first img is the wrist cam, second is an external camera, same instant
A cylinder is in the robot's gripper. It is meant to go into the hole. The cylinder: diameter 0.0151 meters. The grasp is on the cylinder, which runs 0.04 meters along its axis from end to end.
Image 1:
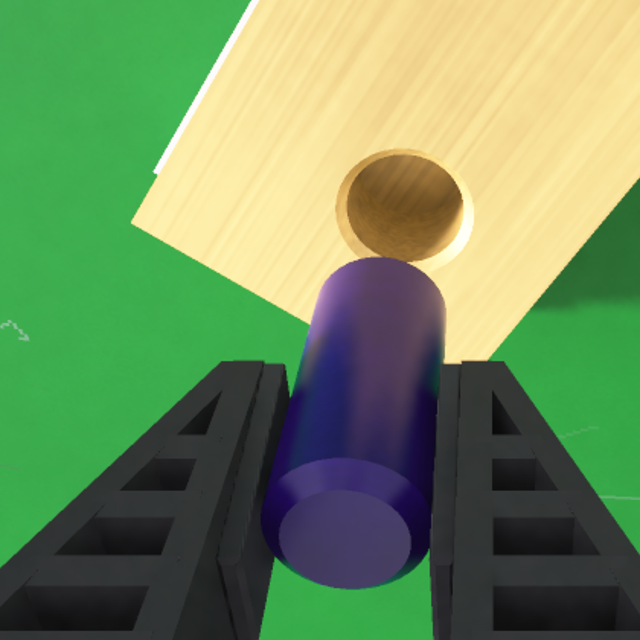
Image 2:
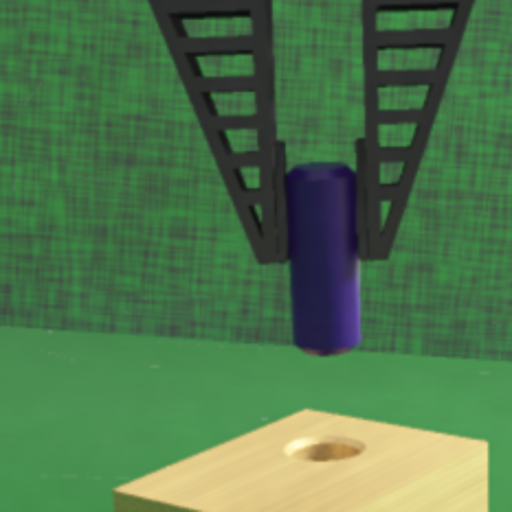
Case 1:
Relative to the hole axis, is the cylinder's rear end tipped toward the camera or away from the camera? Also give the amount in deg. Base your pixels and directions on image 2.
0 deg
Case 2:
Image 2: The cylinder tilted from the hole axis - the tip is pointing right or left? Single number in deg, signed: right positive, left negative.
0
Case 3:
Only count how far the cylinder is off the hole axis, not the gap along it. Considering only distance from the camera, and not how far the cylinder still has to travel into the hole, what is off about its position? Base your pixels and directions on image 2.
It is too far from the camera
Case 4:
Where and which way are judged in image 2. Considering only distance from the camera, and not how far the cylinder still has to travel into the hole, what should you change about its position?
Move it closer to the camera
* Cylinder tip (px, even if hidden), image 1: [382, 307]
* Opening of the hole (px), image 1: [404, 213]
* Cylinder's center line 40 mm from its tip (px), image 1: [345, 539]
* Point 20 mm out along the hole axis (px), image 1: [394, 286]
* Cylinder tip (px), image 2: [327, 349]
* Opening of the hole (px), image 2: [325, 448]
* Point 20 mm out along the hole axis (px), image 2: [321, 362]
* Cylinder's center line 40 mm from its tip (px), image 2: [320, 166]
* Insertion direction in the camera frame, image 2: [0.04, 0.93, 0.36]
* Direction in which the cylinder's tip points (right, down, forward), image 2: [0.04, 0.93, 0.36]
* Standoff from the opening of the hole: 22.6 mm
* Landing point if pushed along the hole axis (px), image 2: [330, 446]
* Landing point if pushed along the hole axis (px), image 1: [396, 222]
